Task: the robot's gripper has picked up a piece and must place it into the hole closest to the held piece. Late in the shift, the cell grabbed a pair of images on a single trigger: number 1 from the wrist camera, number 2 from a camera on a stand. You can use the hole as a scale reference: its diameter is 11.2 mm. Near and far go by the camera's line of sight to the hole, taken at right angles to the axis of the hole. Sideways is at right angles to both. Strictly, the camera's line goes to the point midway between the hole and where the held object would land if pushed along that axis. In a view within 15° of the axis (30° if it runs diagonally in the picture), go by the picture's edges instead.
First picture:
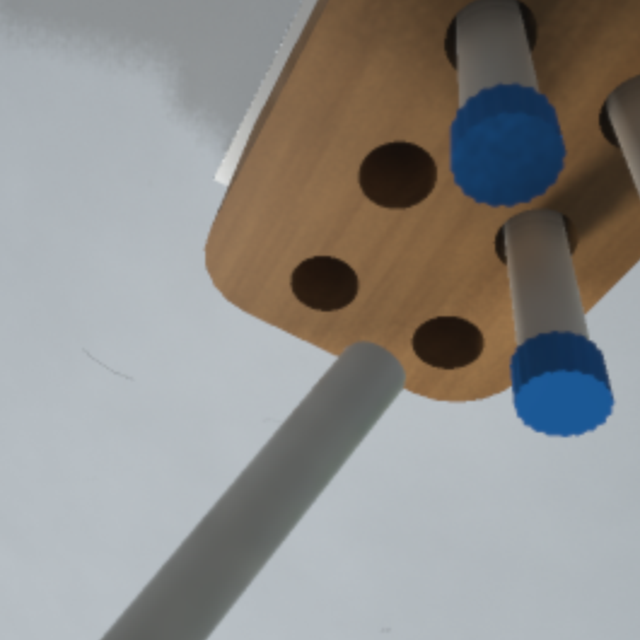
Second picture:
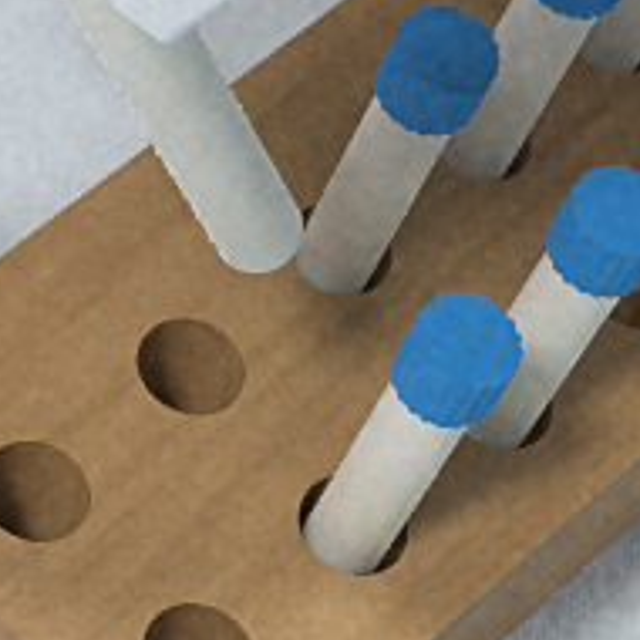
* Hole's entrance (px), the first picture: [397, 176]
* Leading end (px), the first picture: [377, 363]
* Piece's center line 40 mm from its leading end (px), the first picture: [168, 621]
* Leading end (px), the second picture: [262, 236]
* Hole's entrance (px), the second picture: [191, 366]
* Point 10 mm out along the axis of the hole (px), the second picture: [216, 316]
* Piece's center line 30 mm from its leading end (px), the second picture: [169, 79]
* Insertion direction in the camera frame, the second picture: [-0.17, 0.50, 0.85]
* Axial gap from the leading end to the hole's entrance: 35.5 mm
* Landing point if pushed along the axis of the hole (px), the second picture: [166, 424]
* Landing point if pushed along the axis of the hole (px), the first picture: [391, 219]
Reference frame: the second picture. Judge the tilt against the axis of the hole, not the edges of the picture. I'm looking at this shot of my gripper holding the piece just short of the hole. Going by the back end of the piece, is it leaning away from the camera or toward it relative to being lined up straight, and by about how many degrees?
Toward the camera, 18°
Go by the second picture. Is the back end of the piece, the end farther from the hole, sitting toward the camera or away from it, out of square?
Toward the camera
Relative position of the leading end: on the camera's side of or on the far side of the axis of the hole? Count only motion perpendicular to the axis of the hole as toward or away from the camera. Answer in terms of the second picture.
Camera's side
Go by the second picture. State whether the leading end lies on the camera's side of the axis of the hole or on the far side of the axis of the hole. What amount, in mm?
Camera's side, 7.4 mm
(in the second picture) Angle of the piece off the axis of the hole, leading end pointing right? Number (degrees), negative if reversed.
26
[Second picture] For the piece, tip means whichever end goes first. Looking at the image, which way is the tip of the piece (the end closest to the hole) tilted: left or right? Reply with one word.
right
